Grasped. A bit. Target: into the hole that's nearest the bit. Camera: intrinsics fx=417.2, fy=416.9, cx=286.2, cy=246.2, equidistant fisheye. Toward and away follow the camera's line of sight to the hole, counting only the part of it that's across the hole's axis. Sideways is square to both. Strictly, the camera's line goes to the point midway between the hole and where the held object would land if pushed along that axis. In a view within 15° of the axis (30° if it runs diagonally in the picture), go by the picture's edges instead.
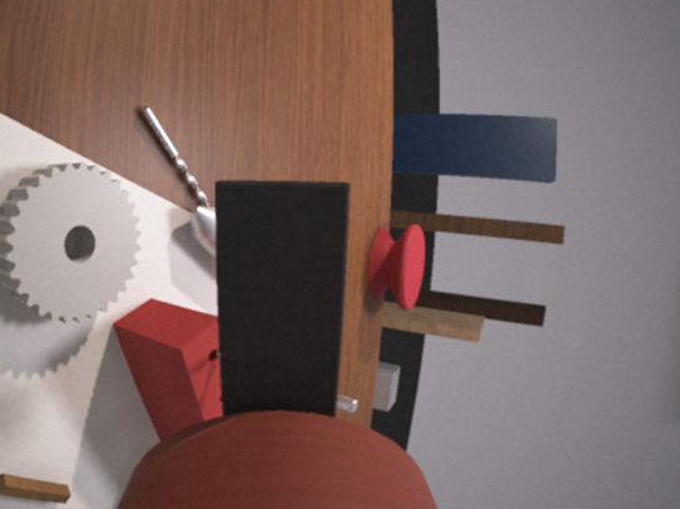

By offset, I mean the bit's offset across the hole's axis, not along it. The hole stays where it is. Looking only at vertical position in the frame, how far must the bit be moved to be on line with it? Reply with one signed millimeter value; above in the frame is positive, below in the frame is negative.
-1.3 mm
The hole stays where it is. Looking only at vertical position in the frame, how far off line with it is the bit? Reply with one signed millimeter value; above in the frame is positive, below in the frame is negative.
+1.3 mm
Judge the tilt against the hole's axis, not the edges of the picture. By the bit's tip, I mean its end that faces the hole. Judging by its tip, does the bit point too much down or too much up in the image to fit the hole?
up
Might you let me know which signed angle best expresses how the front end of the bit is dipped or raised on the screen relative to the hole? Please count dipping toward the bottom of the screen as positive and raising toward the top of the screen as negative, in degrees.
-4°
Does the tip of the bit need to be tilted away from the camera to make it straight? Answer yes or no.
no
